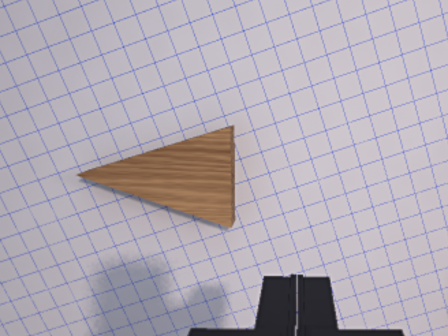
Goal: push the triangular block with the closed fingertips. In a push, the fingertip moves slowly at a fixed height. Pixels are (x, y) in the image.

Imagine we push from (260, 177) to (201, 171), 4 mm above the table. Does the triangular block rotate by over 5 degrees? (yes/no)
no
